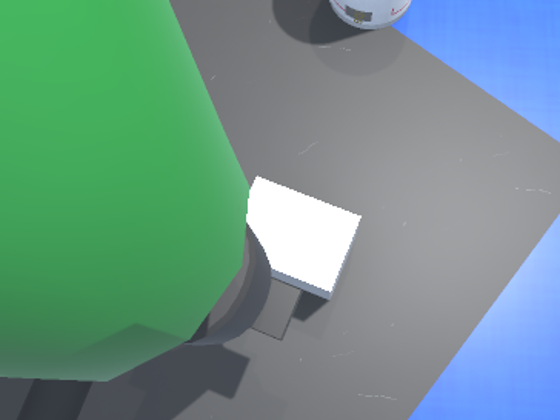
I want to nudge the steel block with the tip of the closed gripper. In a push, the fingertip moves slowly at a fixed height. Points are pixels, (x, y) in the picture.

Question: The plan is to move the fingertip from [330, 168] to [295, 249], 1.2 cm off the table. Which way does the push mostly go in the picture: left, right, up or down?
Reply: down

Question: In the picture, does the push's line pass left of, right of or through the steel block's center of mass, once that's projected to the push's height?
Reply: Through it

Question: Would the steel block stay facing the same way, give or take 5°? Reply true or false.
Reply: true
